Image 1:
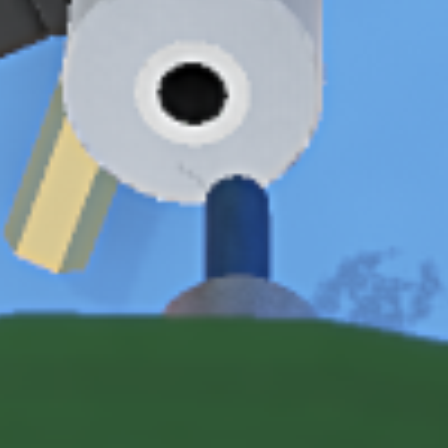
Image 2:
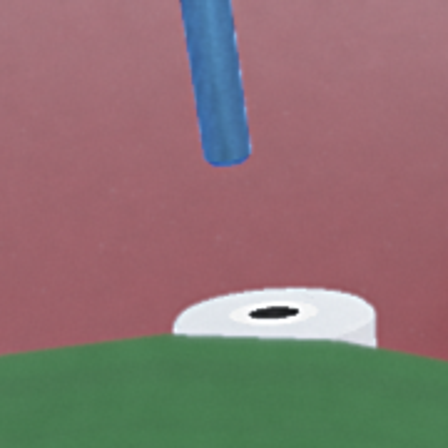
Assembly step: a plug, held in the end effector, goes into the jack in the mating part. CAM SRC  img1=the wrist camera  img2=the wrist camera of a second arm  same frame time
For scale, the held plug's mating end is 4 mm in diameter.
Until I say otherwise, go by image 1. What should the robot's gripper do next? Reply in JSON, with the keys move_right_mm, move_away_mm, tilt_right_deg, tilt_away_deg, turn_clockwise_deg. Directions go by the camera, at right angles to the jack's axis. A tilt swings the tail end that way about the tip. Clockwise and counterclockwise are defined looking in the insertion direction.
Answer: {"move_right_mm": -3.1, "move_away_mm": 0.3, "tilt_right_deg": -1, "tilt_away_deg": 5, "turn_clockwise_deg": 0}
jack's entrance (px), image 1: (192, 93)
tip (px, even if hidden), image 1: (237, 200)
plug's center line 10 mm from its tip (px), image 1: (238, 284)
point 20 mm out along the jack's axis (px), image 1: (181, 272)
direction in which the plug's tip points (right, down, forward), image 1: [-0.03, -0.68, 0.73]
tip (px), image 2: (228, 162)
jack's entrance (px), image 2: (273, 313)
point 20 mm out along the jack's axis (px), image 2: (255, 63)
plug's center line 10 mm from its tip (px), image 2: (210, 33)
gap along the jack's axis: 12.4 mm
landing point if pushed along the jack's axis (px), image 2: (241, 311)
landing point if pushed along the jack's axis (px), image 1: (241, 93)
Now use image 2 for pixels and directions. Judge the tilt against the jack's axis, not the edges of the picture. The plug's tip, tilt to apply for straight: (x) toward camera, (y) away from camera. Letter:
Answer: x
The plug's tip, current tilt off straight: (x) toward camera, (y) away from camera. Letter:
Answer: y
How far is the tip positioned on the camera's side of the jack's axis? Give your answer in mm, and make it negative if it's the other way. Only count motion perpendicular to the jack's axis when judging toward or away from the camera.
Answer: -1.5
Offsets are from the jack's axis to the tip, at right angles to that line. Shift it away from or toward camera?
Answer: Toward
